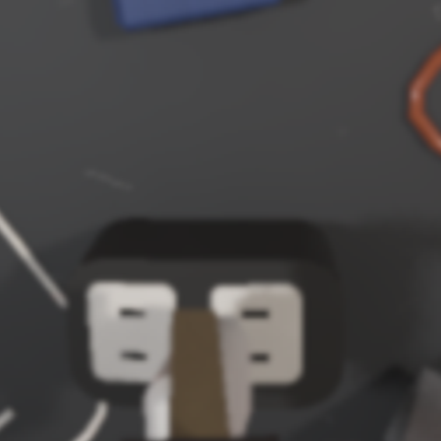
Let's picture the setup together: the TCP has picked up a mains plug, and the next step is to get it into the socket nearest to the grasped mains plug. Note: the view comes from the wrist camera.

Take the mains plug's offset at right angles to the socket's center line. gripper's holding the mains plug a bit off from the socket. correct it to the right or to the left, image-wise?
to the right
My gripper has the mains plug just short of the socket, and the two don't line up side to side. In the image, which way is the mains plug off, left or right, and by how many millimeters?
Left, 7 mm
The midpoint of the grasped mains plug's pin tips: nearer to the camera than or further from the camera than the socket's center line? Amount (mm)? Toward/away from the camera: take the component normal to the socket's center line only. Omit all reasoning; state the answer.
0 mm
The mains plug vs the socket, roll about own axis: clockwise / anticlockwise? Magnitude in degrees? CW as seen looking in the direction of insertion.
0°
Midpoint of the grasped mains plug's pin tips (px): (228,340)
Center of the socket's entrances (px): (256,336)
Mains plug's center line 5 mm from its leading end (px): (225,347)
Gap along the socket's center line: 2 mm
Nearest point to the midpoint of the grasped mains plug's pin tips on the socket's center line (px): (256,340)
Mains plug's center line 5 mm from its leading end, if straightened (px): (228,348)
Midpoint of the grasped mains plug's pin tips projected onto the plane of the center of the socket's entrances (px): (229,336)
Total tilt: 7°
